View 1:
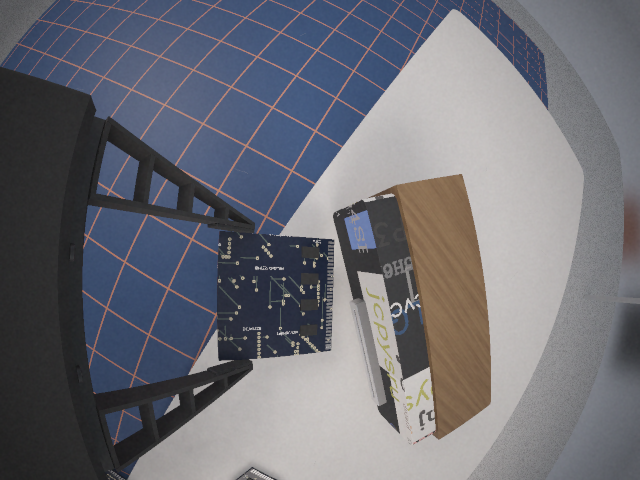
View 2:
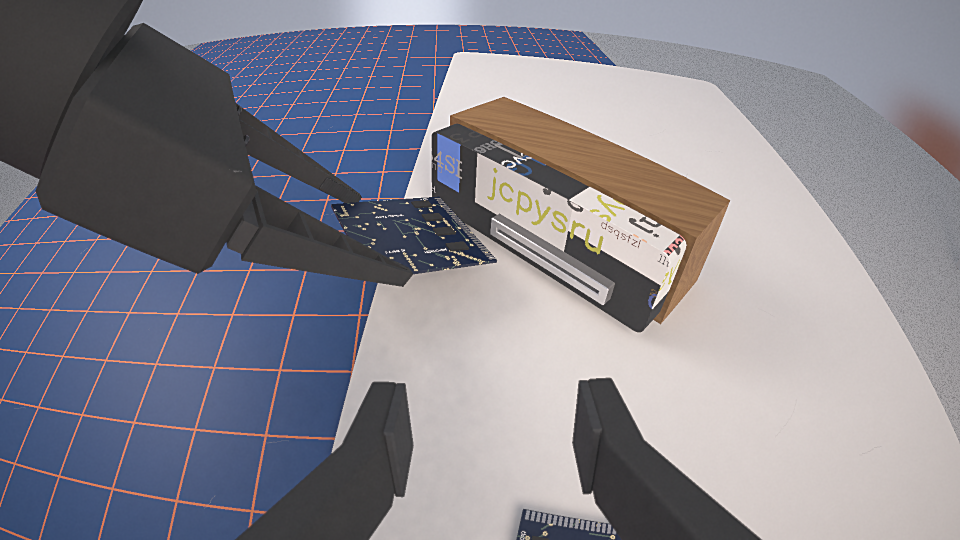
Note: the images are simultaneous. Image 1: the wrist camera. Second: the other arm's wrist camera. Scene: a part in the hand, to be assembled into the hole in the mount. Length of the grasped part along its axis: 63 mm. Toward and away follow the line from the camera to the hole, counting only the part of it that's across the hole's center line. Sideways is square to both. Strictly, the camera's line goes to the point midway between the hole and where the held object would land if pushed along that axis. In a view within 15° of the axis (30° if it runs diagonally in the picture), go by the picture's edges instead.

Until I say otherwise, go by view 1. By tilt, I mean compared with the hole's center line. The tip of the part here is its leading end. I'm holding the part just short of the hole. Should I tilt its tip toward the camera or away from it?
Toward the camera.

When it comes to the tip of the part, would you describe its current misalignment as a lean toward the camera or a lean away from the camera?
Away

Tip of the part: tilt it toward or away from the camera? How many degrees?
Toward, 18°

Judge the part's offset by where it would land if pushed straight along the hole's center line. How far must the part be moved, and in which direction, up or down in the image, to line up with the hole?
41 mm down

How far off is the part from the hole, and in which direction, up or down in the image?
41 mm up

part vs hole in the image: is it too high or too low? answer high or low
high

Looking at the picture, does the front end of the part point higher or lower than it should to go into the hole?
lower

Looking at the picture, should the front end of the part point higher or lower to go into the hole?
higher
